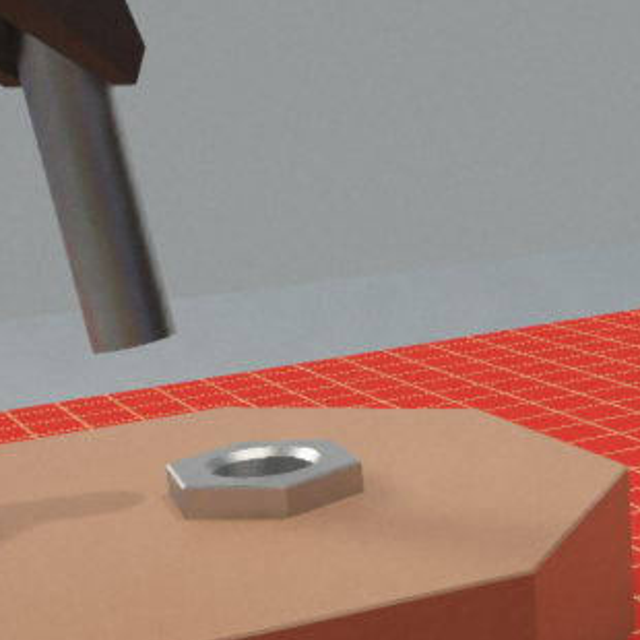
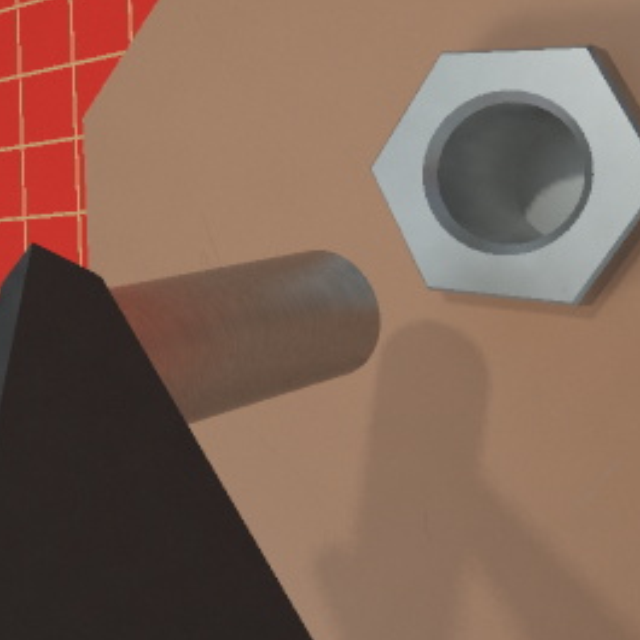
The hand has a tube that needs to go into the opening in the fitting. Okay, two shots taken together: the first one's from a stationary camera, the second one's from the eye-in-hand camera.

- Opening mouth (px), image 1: [262, 461]
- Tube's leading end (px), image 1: [134, 342]
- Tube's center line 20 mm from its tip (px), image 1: [96, 196]
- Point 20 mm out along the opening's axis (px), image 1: [246, 316]
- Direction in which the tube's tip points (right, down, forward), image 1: [0.21, 0.95, 0.24]
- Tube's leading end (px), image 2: [322, 313]
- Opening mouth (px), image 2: [503, 172]
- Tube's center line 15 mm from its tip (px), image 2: [216, 339]
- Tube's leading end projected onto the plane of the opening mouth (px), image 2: [407, 307]
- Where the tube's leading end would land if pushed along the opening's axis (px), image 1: [149, 462]

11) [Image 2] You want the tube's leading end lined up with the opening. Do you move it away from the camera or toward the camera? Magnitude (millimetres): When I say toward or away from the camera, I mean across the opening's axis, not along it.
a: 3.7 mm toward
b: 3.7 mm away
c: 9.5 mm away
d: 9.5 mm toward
d

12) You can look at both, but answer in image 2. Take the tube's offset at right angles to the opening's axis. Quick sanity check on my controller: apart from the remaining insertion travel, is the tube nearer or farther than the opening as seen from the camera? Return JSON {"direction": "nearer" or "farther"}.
{"direction": "farther"}

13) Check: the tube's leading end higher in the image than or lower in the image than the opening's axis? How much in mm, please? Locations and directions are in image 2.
13.6 mm lower

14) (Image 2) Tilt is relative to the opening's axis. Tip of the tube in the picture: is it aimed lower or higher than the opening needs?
higher

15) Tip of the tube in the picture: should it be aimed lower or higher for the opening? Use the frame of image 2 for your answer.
lower

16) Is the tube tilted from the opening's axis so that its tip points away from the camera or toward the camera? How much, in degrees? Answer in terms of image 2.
5 deg toward

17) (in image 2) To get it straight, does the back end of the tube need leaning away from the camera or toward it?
Toward the camera

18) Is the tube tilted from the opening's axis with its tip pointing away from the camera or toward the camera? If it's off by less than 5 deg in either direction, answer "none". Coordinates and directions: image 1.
none
